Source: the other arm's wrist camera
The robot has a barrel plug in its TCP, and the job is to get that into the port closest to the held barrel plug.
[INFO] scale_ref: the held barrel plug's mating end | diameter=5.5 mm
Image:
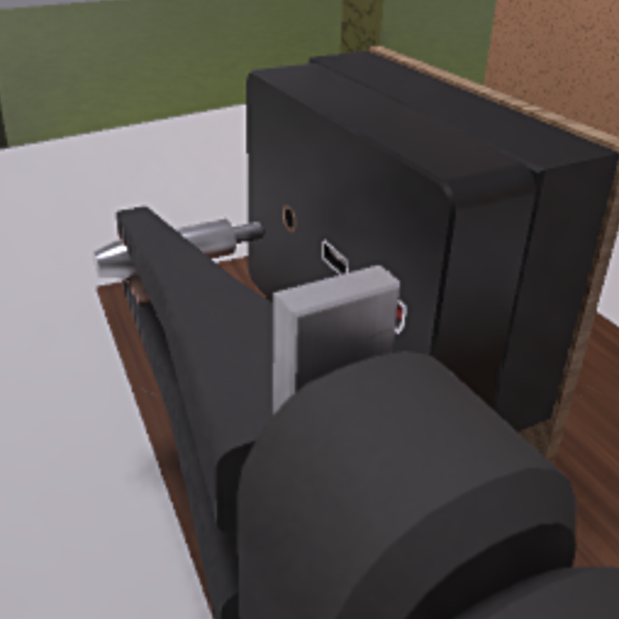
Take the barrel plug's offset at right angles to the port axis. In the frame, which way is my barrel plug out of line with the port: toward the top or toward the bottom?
bottom

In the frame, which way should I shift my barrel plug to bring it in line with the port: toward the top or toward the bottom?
top

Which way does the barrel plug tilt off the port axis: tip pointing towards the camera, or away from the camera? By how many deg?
0°

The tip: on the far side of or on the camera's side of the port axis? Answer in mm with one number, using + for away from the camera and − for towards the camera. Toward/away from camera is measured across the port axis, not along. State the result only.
1

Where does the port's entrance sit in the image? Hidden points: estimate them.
(289, 218)

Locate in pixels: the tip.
(261, 229)

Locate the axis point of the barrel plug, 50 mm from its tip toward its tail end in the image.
(100, 263)

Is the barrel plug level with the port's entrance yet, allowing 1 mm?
no

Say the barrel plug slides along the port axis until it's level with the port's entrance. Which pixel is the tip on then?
(289, 223)
